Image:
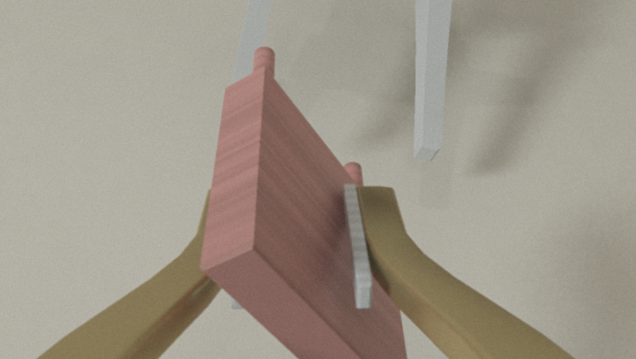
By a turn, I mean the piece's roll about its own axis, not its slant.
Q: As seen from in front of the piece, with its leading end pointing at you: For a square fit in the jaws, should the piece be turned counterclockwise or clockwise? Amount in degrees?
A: 32° counterclockwise

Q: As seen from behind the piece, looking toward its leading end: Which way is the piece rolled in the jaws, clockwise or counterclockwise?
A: counterclockwise
